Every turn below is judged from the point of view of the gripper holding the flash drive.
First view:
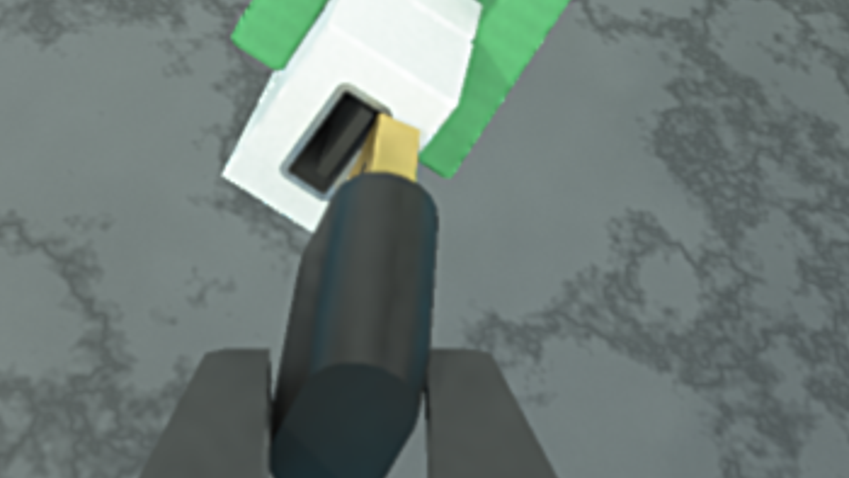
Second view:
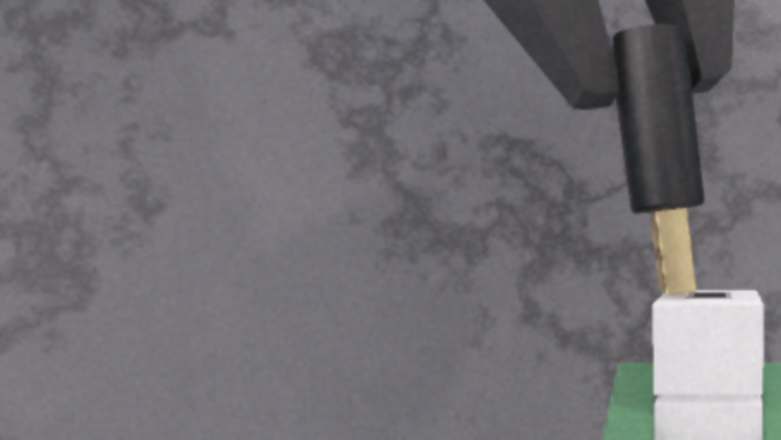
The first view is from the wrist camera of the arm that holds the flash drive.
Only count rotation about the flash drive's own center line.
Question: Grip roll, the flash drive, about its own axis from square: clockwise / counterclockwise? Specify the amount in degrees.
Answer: clockwise, 22°
